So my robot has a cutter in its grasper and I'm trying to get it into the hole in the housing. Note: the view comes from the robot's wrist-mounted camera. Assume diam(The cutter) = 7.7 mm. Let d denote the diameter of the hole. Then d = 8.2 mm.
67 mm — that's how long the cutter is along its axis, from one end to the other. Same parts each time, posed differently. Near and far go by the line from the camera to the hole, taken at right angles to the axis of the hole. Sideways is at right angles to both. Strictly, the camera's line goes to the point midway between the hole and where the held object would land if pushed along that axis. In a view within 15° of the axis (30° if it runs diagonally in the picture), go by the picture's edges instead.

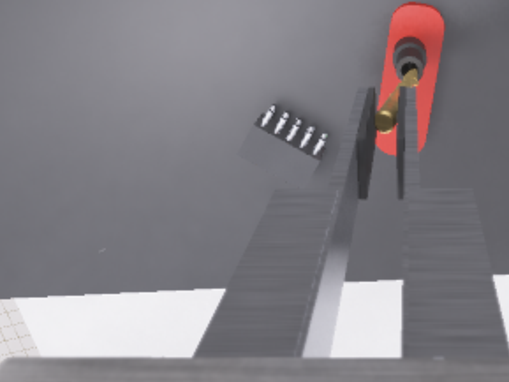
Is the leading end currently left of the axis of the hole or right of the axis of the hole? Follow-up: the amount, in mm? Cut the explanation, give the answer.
Right, 2 mm

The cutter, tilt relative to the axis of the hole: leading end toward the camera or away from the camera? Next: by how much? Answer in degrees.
Away, 5°

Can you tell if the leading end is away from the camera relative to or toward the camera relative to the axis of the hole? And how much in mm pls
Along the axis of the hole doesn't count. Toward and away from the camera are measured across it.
Away, 3 mm

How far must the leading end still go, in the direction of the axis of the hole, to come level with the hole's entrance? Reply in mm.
Unclear from this far: probably 0 to 20 mm. A closer look would help.

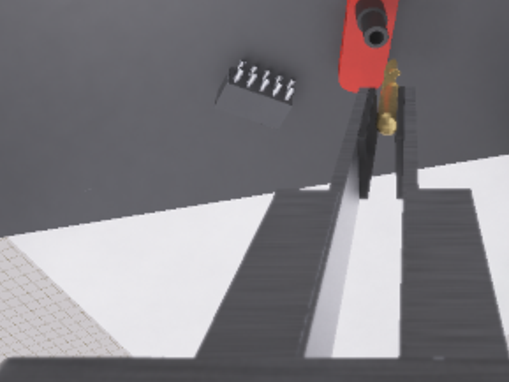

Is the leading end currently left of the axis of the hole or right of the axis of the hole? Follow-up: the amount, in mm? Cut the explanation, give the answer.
Right, 5 mm

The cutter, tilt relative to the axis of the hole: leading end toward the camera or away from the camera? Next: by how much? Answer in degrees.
Away, 20°

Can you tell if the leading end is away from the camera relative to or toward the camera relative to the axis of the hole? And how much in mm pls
Toward, 1 mm
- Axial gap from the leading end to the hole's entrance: 30 mm

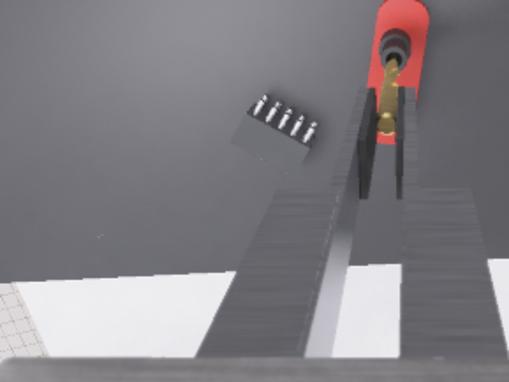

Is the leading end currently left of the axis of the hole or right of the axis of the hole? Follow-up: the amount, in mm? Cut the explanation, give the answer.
0 mm

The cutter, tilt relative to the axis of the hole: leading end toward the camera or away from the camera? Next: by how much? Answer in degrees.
0°

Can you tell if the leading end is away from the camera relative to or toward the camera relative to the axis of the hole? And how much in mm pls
0 mm

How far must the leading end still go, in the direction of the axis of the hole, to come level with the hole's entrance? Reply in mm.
Unclear from this far: probably 6 to 31 mm. A closer look would help.

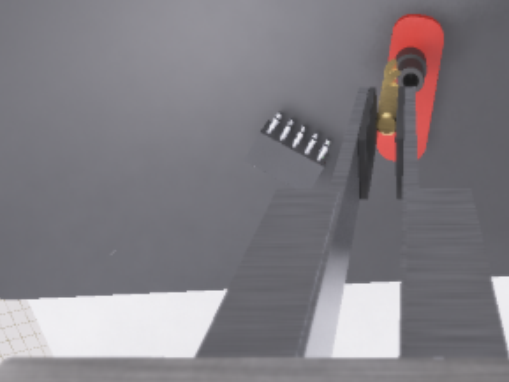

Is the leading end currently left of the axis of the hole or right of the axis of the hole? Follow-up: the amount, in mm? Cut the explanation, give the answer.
Left, 9 mm

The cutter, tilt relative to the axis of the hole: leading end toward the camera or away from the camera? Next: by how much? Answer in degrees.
0°

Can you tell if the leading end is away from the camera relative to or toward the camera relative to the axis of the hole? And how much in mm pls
Toward, 9 mm

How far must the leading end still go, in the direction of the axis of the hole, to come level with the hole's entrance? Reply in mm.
Unclear from this far: probably 4 to 29 mm. A closer look would help.

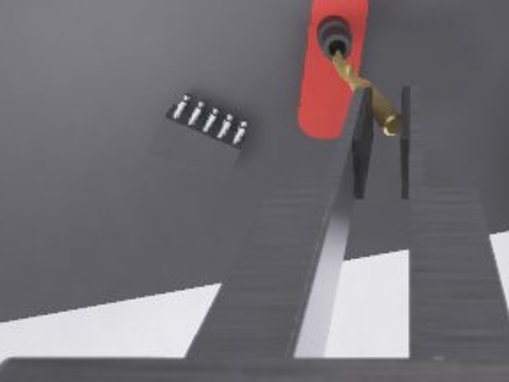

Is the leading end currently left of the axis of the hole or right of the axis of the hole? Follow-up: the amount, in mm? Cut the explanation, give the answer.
Left, 1 mm

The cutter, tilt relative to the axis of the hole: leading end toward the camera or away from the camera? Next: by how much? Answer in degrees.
Toward, 6°

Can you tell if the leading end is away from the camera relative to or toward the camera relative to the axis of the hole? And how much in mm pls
Away, 4 mm

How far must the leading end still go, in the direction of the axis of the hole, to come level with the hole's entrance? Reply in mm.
Unclear from this far: probably 0 to 20 mm. A closer look would help.

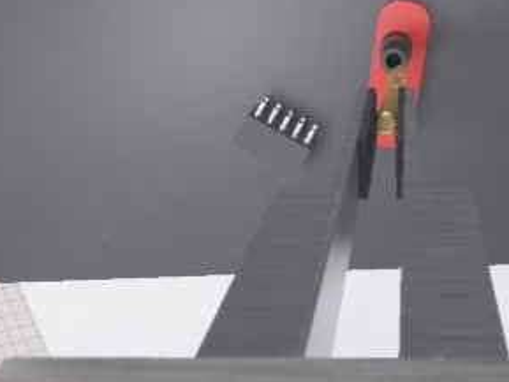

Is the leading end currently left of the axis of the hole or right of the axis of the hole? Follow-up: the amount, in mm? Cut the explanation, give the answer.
Right, 4 mm

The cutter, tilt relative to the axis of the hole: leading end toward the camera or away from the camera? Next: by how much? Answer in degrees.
Away, 2°

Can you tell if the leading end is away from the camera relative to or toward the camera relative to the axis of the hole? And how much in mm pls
Away, 2 mm

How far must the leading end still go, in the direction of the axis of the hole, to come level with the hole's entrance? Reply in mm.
Unclear from this far: probably 7 to 32 mm. A closer look would help.

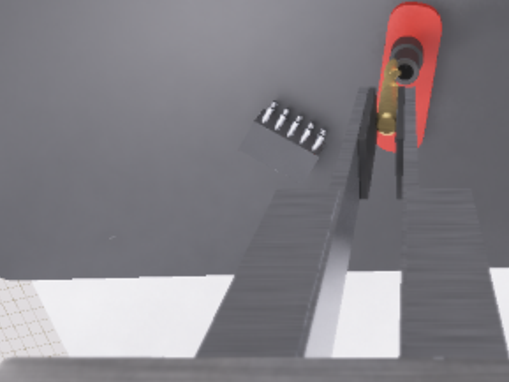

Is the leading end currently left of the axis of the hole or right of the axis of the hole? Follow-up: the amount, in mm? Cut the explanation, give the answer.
Left, 6 mm

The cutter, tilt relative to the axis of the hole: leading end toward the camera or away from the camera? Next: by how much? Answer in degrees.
Away, 2°

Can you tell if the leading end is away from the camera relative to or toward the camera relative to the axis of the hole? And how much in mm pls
Toward, 2 mm
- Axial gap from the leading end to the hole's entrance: 1 mm

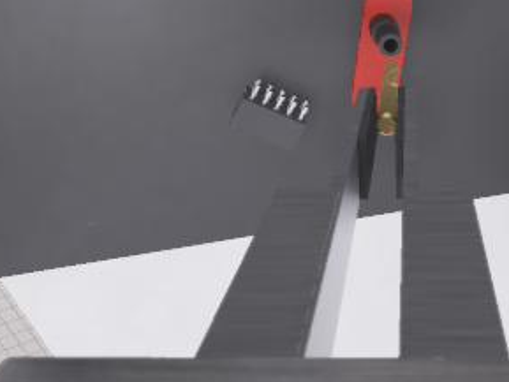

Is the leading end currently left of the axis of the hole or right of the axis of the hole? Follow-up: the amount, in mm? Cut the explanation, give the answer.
Left, 3 mm

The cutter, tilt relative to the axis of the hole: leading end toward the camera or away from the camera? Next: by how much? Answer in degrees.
Away, 10°

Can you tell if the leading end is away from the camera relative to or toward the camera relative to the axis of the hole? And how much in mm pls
Toward, 6 mm
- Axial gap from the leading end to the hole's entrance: 38 mm
